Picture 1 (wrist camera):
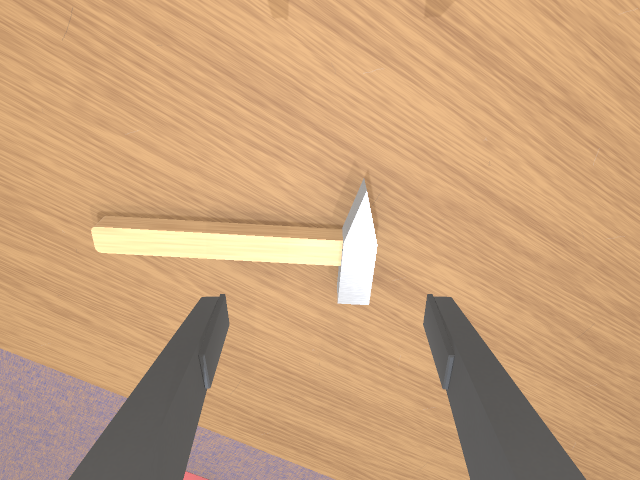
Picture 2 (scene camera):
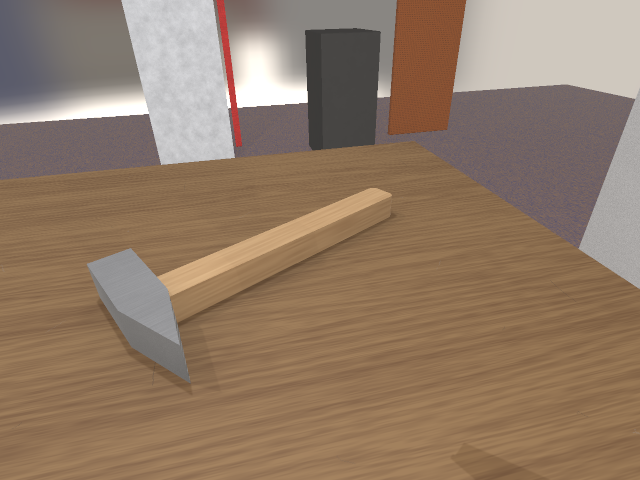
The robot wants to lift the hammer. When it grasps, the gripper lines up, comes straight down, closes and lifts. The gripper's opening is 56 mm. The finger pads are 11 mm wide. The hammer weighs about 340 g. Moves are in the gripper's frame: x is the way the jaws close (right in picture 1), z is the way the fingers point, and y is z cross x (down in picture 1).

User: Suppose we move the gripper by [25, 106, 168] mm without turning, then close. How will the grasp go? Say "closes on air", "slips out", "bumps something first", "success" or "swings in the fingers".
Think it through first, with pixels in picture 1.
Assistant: Open fingertips: [321, 281] and [396, 281]
Their height above the table: 13 mm
Way in: clear.
The fingers overlap it by 10 mm from their tips.
Width at the pads: 22 mm
Once gripped, the pads press on it head-on.
Weight: about 340 g
Center of mass: [341, 252], 26 mm horizontally from the middle of where it's gripped
The pads can hold that.
Answer: success

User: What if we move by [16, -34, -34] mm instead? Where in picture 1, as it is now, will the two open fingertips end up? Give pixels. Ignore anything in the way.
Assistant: [259, 276] and [576, 276]

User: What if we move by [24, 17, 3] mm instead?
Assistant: [314, 347] and [496, 347]
